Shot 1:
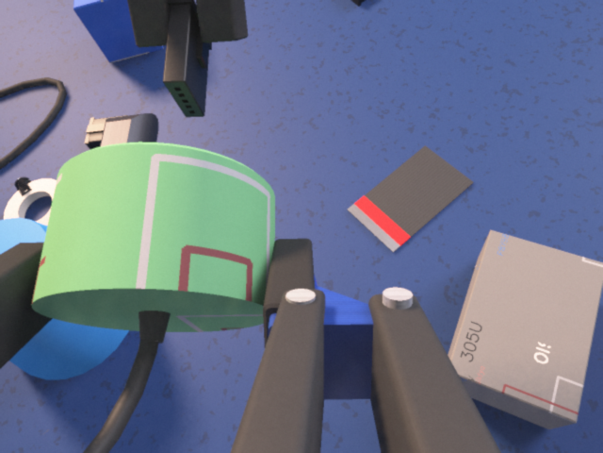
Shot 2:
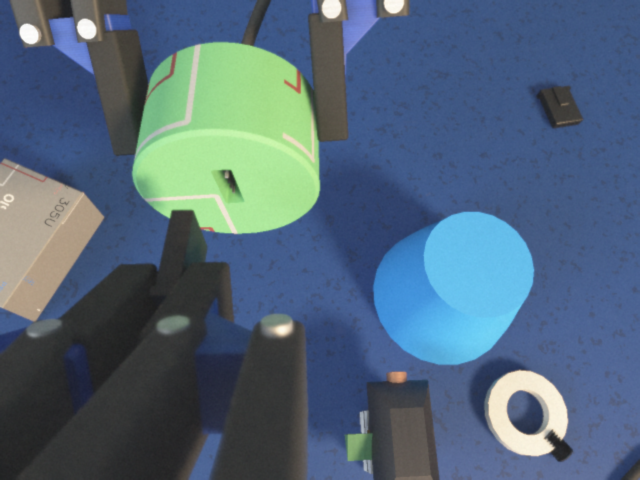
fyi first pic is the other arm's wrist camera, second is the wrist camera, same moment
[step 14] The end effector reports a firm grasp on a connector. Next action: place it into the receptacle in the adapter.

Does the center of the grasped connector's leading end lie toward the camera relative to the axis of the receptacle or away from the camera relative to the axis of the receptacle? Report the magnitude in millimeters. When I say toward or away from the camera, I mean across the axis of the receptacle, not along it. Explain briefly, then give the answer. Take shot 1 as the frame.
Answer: Shot 1: leading end at (185,101), receptacle at (167,190)
Shot 2: leading end at (190,228), receptacle at (228,187)
Let g be the gap along the axis, d the offset away from shot 1's camera, and s the offset to the right in shot 1
s ≈ 2.0 mm
In shot 1 it looks 20.6 mm out along the axis: 0.91 g - 0.42 d = 20.6
In shot 2 it looks 10.4 mm out along the axis: 0.84 g + 0.45 d + 0.31 s = 10.4
Solving: g = 17.5 mm, d = -11.0 mm
Answer: toward, 11.0 mm
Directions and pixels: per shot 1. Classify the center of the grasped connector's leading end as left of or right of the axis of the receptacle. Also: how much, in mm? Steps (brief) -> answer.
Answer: Leading end at (185,101), receptacle at (167,190)
Gap along the axis ≈ 17.6 mm
Pushed straight in, it lands at (178,169)
Its miss has a component of 9.2 px right
Scale that way ≈ 4.64 px/mm
Offset = 9.2 / 4.64 = 2.0 mm
Answer: right, 2.0 mm
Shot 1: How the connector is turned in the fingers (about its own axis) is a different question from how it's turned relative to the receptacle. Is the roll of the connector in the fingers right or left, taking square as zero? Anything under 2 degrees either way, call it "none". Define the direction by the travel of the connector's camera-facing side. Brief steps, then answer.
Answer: Across its leading end, its midline runs from (174,101) to (195,100)
Square in the fingers, that would run from (174,101) to (195,100)
So it's rolled about 0°
Answer: none
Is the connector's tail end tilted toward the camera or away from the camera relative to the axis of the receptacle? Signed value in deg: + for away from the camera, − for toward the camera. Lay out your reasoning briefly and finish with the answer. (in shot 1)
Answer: Leading end at (185,101)
20 mm back along its center line: (191,26)
If it were straight, that would be at (191,32)
The difference has a component of 6.5 px toward the camera
At about 3.04 px/mm, that's 6.5 / 3.04 = 2.1 mm
Its tail end leans asin(2.1 / 20) = 6° that way, so its leading end points away from the camera
Answer: -6
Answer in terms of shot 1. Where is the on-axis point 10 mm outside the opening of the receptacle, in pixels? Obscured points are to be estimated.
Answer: (171,153)
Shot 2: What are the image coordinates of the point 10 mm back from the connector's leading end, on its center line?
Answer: (183,266)
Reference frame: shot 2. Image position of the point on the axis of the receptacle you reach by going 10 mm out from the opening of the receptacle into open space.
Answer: (225,220)
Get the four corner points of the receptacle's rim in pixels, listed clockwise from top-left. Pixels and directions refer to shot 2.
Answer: (210,170), (231,169), (245,202), (226,203)
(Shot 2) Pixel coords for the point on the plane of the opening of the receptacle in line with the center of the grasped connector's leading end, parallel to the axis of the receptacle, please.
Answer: (197,166)
